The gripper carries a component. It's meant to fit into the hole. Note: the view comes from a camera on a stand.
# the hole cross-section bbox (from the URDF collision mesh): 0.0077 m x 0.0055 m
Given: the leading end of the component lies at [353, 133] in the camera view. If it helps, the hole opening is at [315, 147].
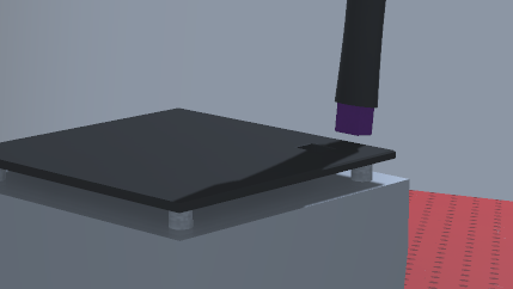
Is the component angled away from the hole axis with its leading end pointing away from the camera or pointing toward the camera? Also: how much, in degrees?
toward, 6°
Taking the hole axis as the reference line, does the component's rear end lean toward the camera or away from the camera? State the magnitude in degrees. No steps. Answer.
away, 6°
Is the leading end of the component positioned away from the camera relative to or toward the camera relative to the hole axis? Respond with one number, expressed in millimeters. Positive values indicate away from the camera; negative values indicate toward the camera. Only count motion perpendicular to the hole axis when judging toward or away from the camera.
7.1
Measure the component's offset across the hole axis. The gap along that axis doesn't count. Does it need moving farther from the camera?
No.
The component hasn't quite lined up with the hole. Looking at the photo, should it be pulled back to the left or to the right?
It should be pulled back to the left.
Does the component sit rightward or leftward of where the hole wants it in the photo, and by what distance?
Rightward, 8.9 mm
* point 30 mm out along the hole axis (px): [315, 18]
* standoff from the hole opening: 1.9 mm
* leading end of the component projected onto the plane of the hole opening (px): [353, 141]
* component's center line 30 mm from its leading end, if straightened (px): [354, 5]
